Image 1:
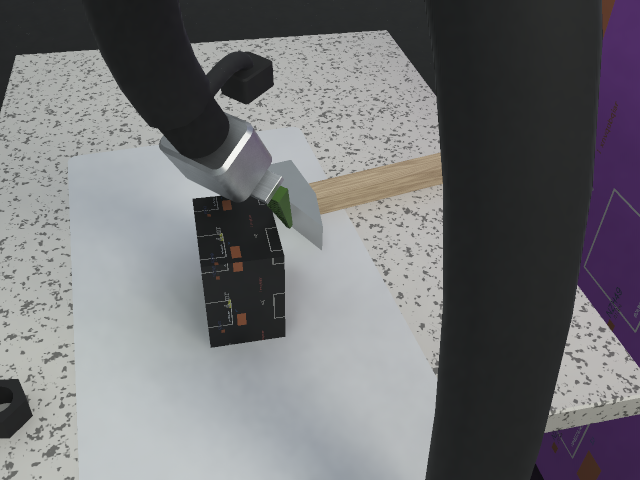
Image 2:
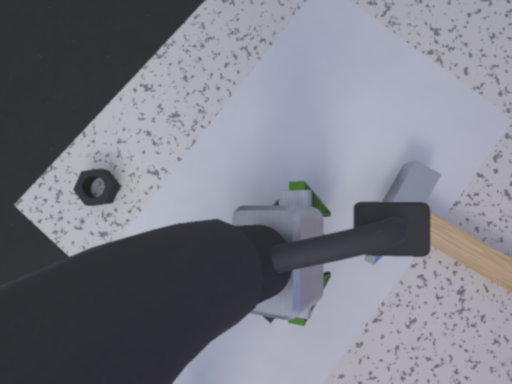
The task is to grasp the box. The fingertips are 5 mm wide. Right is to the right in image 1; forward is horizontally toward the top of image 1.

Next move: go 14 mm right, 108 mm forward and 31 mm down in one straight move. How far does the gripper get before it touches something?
All the way
